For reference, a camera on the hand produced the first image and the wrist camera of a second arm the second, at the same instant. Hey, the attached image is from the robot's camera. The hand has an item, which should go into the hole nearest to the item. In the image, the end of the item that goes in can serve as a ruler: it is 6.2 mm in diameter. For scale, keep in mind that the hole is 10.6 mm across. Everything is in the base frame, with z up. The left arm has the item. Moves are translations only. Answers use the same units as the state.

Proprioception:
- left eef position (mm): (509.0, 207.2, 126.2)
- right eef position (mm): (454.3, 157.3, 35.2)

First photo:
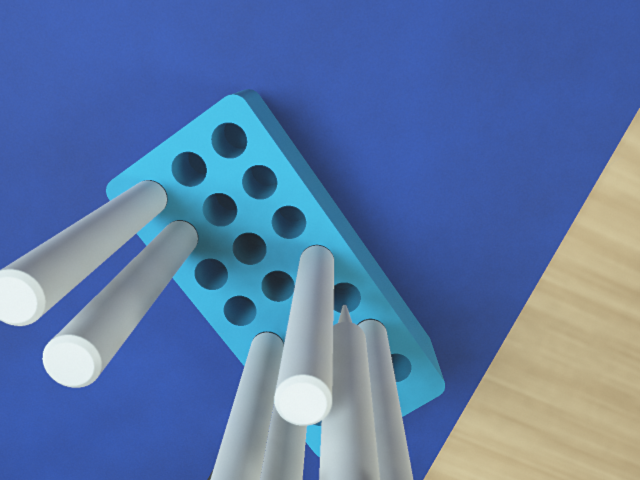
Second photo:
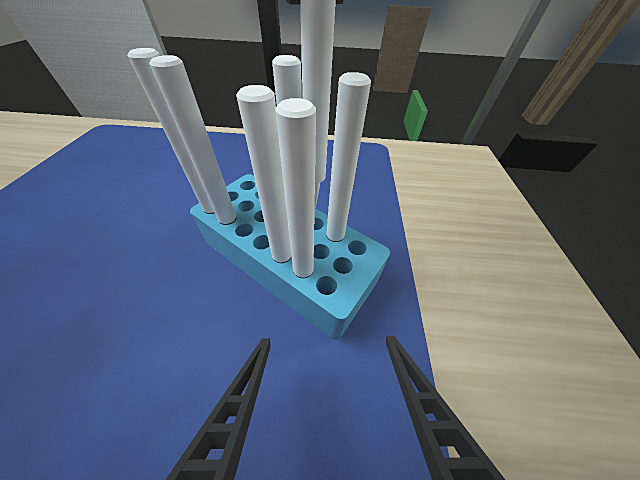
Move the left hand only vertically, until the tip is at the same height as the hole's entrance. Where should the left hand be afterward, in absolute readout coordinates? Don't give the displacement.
(509.0, 207.2, 115.0)
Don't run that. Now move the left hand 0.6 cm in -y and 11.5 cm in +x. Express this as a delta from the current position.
(115.0, -6.0, 0.0)
